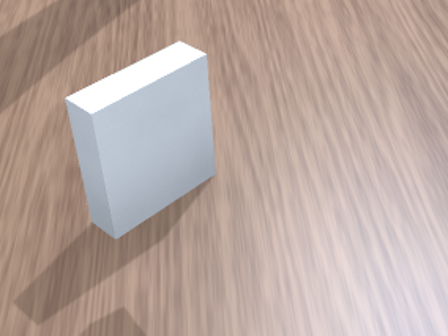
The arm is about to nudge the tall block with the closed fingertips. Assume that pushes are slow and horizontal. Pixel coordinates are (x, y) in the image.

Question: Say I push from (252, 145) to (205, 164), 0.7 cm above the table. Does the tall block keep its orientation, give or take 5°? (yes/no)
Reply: yes
